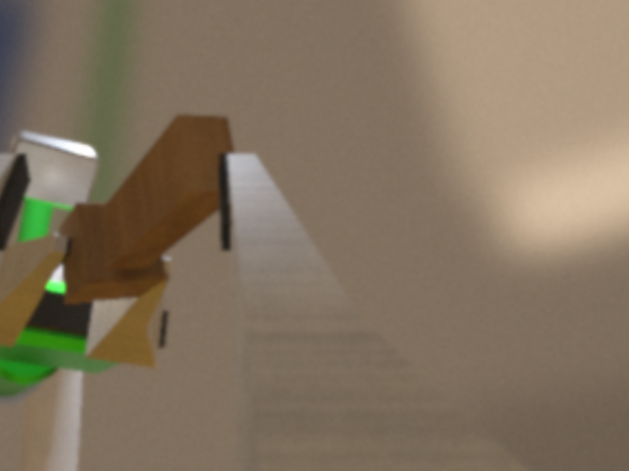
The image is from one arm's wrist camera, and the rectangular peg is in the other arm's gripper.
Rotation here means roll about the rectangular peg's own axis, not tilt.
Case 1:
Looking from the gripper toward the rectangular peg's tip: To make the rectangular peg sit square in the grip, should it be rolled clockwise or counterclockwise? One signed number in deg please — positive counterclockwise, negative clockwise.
14.8

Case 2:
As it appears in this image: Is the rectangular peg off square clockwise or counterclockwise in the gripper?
counterclockwise

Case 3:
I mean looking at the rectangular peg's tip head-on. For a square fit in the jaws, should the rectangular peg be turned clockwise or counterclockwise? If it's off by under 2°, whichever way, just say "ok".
clockwise

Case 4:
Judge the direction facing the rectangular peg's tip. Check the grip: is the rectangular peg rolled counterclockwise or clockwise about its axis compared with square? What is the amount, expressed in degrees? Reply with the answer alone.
counterclockwise, 14.8°
